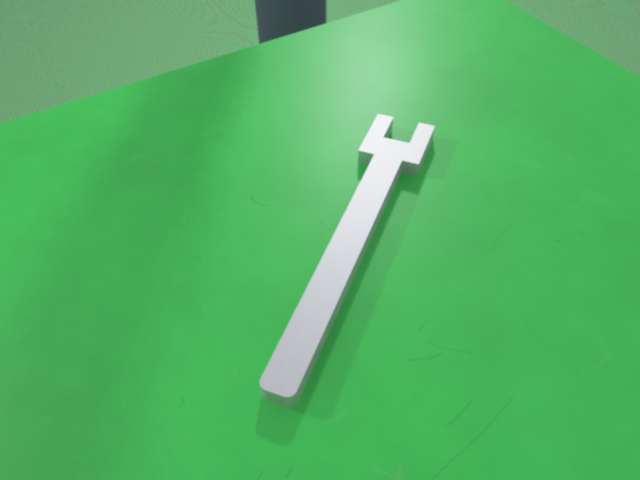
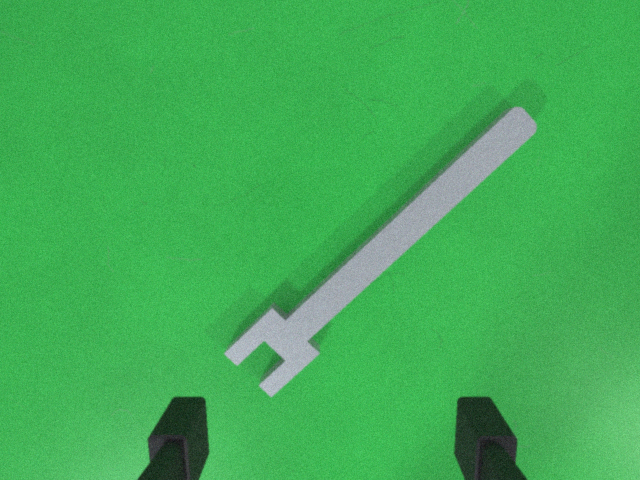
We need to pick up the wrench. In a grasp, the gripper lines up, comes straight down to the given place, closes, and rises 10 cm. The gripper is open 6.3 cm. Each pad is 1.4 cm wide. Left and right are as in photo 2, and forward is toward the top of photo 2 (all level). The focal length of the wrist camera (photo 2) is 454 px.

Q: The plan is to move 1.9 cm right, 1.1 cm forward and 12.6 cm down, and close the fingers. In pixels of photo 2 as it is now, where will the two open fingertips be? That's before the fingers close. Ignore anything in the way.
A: [305, 261] and [426, 260]

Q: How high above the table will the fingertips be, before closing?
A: 0.3 cm

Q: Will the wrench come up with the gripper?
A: Yes.
